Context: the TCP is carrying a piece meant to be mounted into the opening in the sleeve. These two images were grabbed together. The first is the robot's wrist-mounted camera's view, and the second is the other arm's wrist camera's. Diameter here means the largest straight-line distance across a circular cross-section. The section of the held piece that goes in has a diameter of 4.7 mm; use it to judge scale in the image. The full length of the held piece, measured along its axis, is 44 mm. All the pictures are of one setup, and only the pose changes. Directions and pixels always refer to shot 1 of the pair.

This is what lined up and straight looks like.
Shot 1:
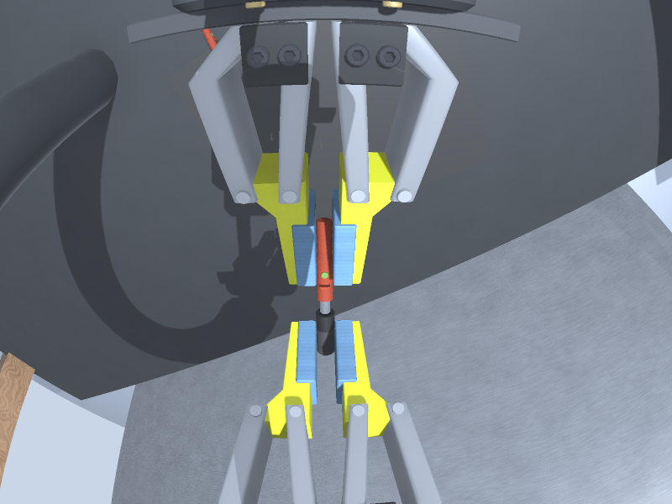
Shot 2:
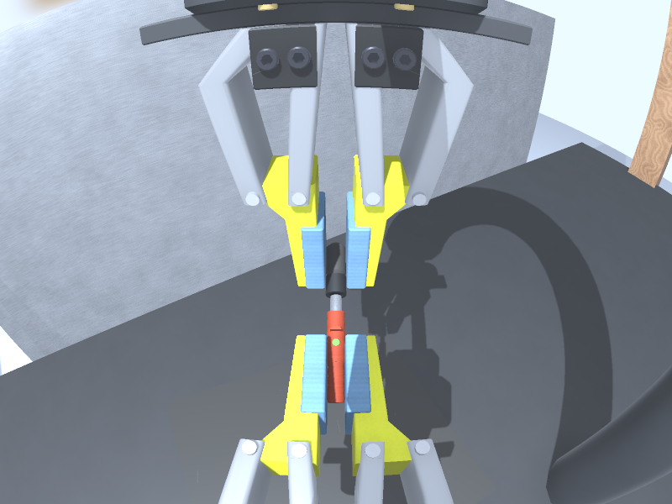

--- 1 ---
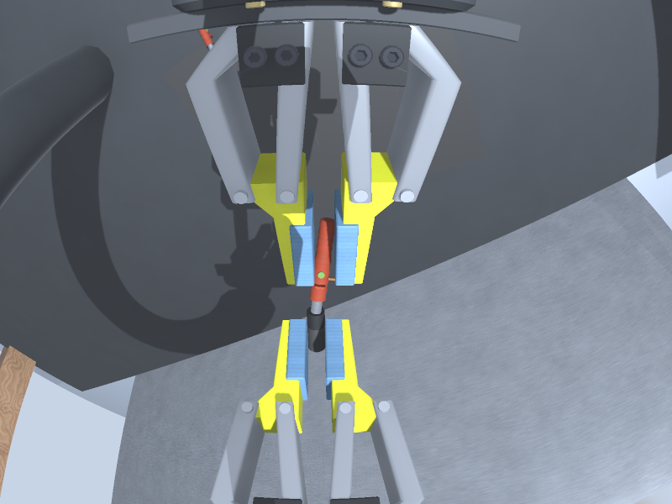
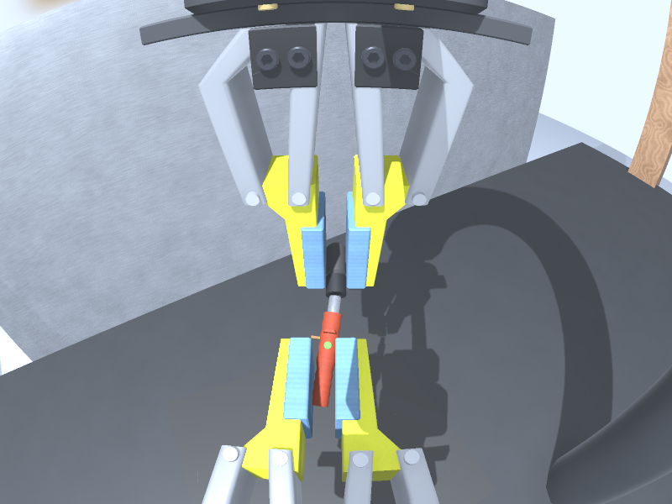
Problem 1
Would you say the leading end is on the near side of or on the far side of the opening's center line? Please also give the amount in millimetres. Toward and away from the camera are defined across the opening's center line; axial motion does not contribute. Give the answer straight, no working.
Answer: near side, 4.3 mm
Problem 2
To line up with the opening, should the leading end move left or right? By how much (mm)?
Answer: left, 0.1 mm
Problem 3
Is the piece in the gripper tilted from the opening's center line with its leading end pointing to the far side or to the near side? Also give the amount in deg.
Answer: near side, 3°
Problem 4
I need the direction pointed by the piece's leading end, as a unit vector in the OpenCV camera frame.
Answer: [-0.14, 0.92, 0.36]
